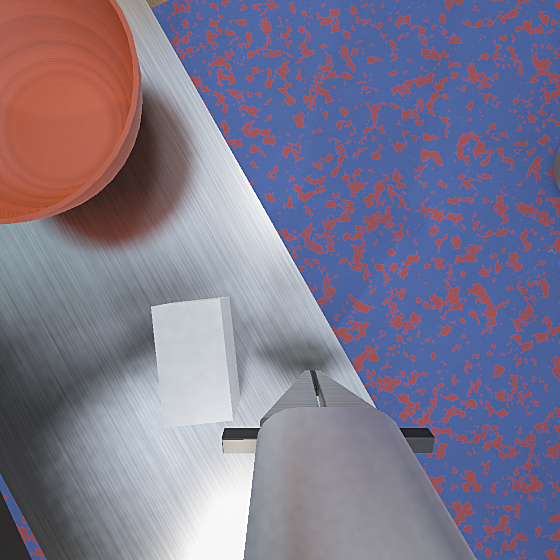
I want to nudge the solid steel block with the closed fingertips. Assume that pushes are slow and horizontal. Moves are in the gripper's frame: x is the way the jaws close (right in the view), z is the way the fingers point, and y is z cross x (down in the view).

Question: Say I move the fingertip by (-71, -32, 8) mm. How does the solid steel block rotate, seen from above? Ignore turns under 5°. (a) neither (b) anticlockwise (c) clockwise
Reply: b

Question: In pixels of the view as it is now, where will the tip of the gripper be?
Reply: (208, 326)

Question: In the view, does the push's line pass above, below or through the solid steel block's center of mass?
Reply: Above it

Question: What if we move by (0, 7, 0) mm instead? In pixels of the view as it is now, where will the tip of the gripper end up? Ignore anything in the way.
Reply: (312, 382)

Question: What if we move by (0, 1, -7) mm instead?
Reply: (313, 382)
